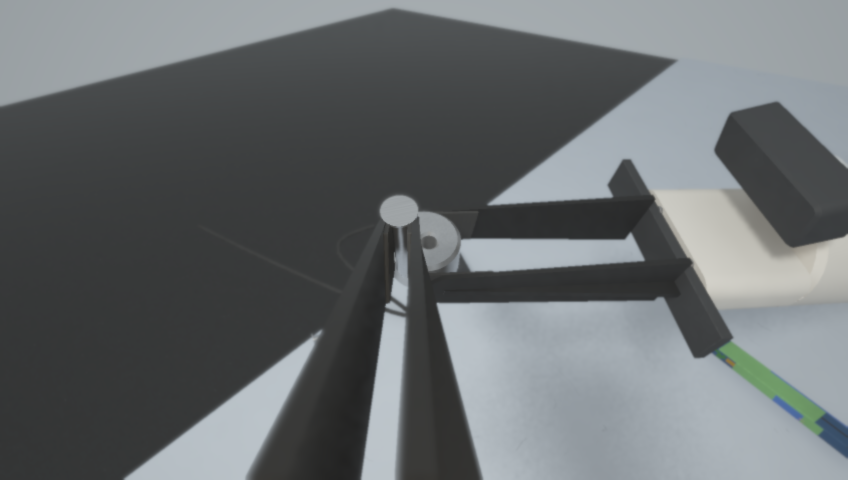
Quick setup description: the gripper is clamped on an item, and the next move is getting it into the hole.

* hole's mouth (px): (429, 240)
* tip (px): (404, 277)
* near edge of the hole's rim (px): (429, 247)
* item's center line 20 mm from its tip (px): (402, 251)
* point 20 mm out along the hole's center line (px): (429, 212)
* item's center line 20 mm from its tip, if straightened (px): (402, 248)
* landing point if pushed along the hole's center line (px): (404, 290)
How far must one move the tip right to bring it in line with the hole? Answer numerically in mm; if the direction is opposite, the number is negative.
10.7
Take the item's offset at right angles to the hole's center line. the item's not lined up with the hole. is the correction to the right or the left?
to the right
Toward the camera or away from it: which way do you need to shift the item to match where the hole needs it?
Away
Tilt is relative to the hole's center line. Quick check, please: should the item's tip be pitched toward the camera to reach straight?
Yes
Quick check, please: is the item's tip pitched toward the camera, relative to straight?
No
